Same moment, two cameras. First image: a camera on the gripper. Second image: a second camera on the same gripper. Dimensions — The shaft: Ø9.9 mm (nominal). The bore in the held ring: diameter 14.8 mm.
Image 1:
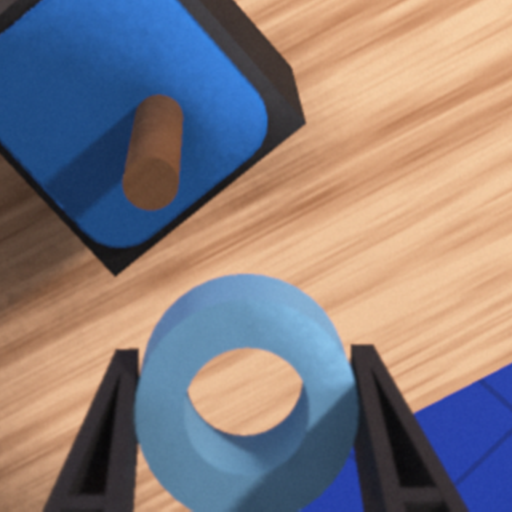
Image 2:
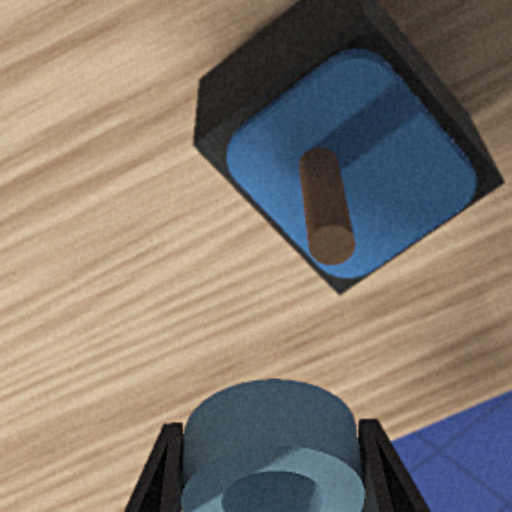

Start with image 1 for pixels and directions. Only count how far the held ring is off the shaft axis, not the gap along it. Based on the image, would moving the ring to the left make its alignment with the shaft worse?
No

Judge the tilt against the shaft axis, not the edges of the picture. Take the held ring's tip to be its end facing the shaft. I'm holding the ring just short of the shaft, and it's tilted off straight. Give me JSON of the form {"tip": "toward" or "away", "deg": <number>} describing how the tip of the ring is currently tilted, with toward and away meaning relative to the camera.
{"tip": "away", "deg": 11}

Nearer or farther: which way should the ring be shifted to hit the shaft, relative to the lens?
Nearer

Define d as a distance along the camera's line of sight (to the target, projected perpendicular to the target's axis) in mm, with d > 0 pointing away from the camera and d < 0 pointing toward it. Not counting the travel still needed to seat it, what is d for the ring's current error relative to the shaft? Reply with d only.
3

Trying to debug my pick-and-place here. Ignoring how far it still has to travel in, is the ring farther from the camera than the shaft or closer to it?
Farther
